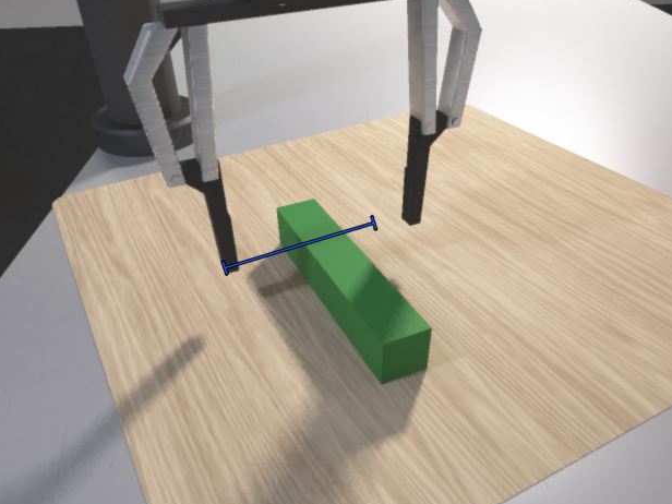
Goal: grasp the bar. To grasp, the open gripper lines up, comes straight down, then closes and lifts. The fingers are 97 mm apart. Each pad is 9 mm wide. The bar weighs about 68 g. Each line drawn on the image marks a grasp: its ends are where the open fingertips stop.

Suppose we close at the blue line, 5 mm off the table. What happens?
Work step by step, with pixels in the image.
Open fingertips: (224, 267) and (373, 222)
Way in: clear.
The fingers overlap it by 20 mm from their tips.
Width at the pads: 23 mm
Once gripped, the pads press on it head-on.
Weight: about 68 g
Center of mass: (342, 278), 51 mm horizontally from the middle of where it's gripped
The pads can hold that.
Answer: It's held firmly, and lifts cleanly.
